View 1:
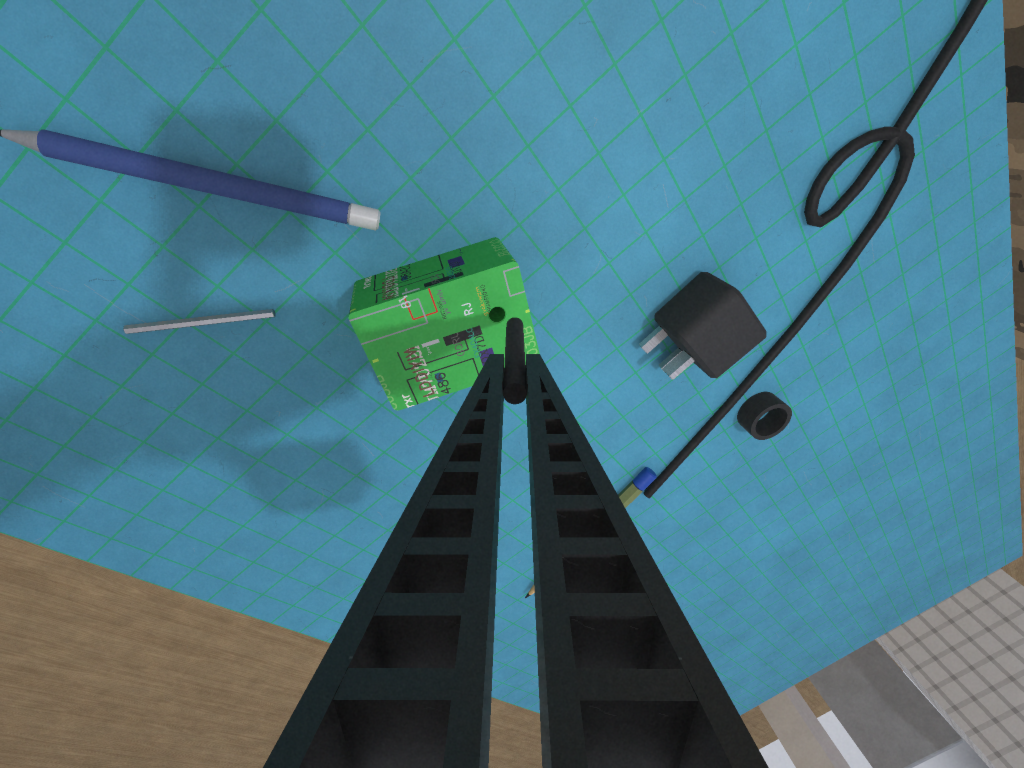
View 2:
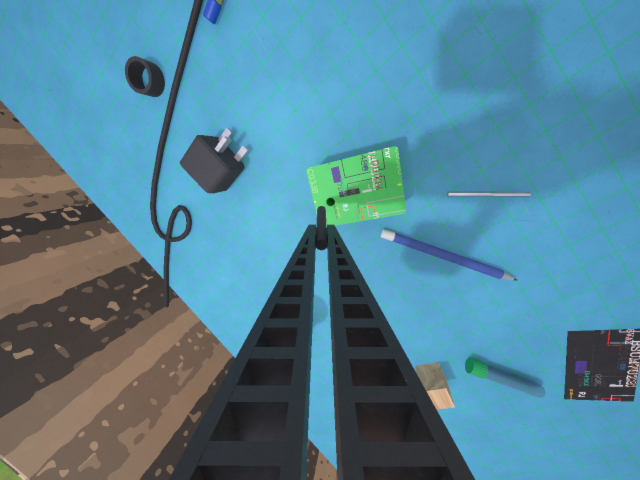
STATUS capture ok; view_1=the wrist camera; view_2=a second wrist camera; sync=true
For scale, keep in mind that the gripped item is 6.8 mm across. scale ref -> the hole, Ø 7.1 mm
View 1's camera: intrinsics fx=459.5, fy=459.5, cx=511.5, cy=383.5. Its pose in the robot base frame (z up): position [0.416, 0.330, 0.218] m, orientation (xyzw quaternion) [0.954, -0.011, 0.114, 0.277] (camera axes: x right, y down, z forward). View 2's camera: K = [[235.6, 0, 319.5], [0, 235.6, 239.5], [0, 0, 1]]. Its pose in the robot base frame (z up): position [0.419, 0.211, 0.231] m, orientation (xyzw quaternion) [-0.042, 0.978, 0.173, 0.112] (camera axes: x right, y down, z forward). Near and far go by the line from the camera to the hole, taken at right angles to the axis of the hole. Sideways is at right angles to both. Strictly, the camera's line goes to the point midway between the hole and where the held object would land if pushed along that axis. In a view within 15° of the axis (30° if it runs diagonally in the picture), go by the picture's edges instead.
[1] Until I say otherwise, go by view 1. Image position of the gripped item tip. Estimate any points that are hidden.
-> (514, 325)

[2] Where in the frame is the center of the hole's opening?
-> (497, 314)

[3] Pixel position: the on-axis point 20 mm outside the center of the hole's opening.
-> (507, 335)

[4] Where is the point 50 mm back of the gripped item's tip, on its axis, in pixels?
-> (514, 380)

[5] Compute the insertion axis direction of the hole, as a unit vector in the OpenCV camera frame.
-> [-0.22, -0.53, 0.82]

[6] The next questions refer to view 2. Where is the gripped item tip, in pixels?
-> (321, 209)

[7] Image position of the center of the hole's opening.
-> (330, 202)

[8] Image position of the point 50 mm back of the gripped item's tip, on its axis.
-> (321, 237)

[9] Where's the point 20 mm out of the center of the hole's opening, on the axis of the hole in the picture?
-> (325, 206)

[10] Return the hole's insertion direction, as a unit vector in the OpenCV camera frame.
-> [0.23, -0.33, 0.91]

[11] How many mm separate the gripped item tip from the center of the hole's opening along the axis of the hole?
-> 18.0 mm

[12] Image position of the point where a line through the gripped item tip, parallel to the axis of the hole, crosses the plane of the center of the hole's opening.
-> (326, 205)

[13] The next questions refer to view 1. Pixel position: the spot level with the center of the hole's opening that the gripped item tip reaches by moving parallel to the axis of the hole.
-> (505, 307)

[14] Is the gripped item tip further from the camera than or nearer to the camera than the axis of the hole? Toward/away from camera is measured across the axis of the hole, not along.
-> nearer

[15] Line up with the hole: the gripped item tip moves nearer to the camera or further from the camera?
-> further

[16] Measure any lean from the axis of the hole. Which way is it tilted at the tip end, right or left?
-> right

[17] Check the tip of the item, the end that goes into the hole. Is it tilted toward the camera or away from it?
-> Away from it

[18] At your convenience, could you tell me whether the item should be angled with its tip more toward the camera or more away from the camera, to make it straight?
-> Toward

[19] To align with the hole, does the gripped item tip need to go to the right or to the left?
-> left

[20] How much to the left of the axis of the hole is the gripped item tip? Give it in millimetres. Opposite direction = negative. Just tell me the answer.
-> -4.5

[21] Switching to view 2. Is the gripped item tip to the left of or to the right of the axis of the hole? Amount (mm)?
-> left, 3.5 mm

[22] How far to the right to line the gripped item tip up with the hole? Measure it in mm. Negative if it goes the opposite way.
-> 3.5
